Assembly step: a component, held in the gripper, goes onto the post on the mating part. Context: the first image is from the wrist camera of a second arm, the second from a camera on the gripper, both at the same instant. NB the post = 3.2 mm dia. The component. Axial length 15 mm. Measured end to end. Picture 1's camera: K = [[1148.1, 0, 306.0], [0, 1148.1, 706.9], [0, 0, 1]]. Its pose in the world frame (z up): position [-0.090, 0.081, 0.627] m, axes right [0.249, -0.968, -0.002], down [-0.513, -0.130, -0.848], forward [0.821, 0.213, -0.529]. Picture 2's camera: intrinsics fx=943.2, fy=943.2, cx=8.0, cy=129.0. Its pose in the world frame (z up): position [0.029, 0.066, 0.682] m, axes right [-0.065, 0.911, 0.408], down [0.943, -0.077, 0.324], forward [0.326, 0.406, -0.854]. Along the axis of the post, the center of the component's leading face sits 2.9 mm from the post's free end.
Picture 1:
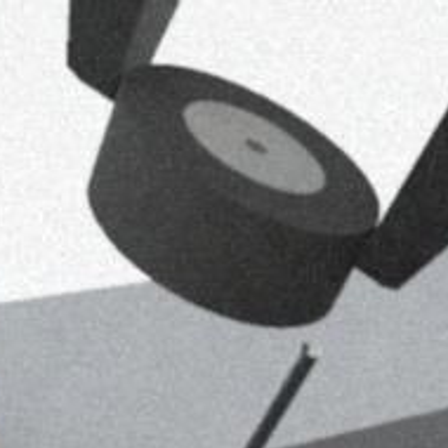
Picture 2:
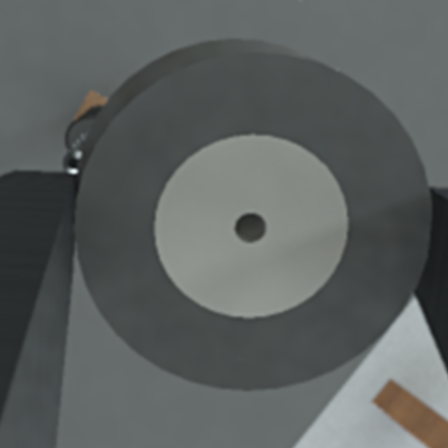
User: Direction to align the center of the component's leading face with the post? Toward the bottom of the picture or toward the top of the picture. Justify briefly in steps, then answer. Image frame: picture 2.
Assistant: Leading end at (228, 191), post at (74, 163)
Gap along the axis ≈ 2.9 mm
Pushed straight on, it lands at (226, 188)
Its miss has a component of 23.2 px toward the bottom of the picture
Scale that way ≈ 7.91 px/mm
Offset = 23.2 / 7.91 = 2.9 mm
Final answer: Up
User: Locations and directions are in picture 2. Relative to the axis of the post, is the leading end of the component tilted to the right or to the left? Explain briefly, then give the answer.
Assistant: Leading end at (228, 191)
10 mm back along its center line: (242, 214)
If it were straight, that would be at (238, 201)
The difference has a component of 4.1 px to the right
At about 9.18 px/mm, that's 4.1 / 9.18 = 0.4 mm
Its tail end leans asin(0.4 / 10) = 2° that way, so its leading end points to the left
Final answer: Left
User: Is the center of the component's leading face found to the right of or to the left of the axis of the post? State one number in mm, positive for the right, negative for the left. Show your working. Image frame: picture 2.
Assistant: Leading end at (228, 191), post at (74, 163)
Gap along the axis ≈ 2.9 mm
Pushed straight on, it lands at (226, 188)
Its miss has a component of 151.8 px to the right
Scale that way ≈ 8.03 px/mm
Offset = 151.8 / 8.03 = 18.9 mm
Final answer: 18.9
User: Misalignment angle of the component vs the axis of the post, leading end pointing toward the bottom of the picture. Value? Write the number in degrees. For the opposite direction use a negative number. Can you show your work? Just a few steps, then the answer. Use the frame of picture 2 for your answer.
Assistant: Leading end at (228, 191)
10 mm back along its center line: (242, 214)
If it were straight, that would be at (238, 201)
The difference has a component of 13.3 px toward the bottom of the picture
At about 8.94 px/mm, that's 13.3 / 8.94 = 1.5 mm
Its tail end leans asin(1.5 / 10) = 9° that way, so its leading end points toward the top of the picture
Final answer: -9
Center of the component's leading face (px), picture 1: (213, 246)
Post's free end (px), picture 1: (313, 345)
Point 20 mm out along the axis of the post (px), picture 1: (379, 234)
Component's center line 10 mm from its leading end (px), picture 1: (241, 181)
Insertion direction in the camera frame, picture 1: [-0.43, 0.48, 0.76]
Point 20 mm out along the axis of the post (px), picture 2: (65, 179)
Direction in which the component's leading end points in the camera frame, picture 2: [0.07, -0.20, 0.98]
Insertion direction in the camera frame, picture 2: [0.12, -0.05, 0.99]
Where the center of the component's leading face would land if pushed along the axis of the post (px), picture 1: (206, 262)
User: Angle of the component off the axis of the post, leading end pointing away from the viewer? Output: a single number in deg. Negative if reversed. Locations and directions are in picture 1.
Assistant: -9
